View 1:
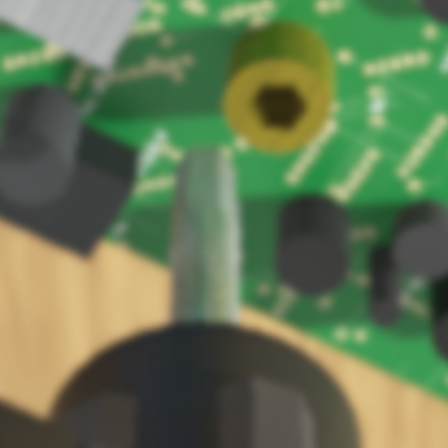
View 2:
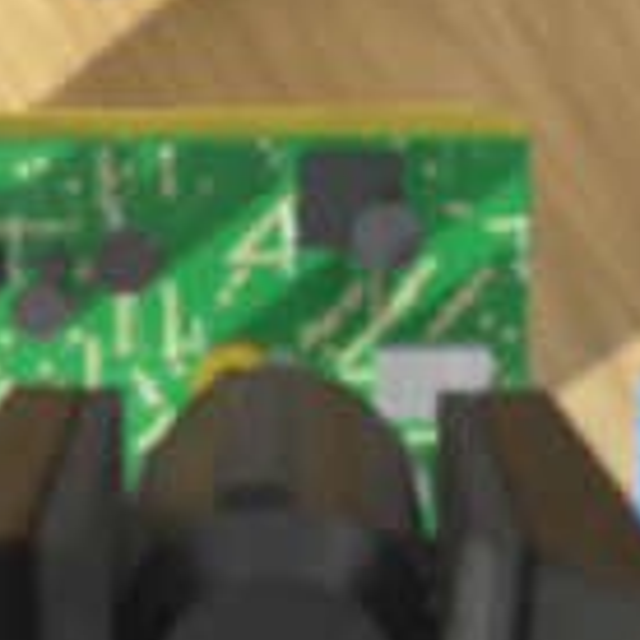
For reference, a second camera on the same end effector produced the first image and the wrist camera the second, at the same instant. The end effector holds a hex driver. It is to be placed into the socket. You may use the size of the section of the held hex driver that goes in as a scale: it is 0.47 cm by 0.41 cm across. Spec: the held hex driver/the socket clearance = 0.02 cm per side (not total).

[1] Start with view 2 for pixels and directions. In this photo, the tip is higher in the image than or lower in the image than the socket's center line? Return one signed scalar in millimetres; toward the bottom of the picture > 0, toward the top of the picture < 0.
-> -3
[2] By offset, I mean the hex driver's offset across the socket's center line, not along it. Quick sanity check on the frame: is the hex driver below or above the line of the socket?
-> Above
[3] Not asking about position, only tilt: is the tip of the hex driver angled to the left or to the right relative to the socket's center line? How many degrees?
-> 0°
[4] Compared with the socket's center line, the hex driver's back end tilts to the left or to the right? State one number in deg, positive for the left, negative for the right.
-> 0
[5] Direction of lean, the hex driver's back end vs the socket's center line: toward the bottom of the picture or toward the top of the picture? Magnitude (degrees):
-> 6° down
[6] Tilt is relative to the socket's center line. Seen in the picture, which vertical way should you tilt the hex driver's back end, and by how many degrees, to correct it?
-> Up, 6°
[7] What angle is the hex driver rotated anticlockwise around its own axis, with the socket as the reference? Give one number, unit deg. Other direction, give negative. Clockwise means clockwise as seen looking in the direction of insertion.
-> -1
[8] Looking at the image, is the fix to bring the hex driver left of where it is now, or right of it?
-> The fix is to bring it left.
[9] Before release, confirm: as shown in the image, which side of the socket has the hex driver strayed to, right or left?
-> Right
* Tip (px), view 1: [204, 169]
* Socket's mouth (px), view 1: [278, 107]
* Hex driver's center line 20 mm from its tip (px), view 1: [203, 302]
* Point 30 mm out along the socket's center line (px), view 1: [265, 332]
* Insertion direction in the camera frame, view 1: [0.04, -0.62, 0.78]
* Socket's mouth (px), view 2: [234, 388]
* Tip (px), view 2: [280, 369]
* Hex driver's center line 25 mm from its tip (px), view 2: [279, 442]
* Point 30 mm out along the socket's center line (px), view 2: [225, 438]
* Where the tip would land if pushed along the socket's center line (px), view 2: [280, 357]
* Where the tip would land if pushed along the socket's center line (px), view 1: [211, 110]
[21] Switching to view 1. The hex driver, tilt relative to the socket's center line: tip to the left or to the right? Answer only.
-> Left
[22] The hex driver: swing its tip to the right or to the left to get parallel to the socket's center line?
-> Right
